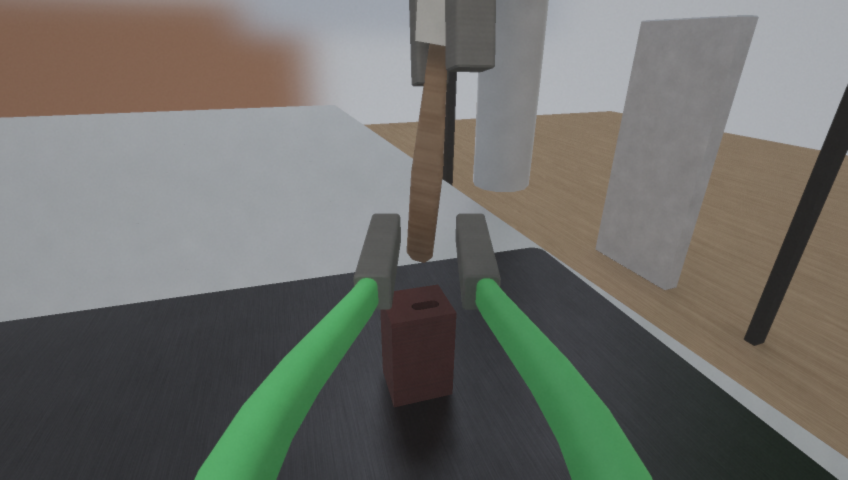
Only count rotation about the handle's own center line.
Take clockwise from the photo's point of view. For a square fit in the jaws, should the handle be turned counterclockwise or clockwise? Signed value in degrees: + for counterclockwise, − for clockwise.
33
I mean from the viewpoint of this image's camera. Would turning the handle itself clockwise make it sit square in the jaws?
no
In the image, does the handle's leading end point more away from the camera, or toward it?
away
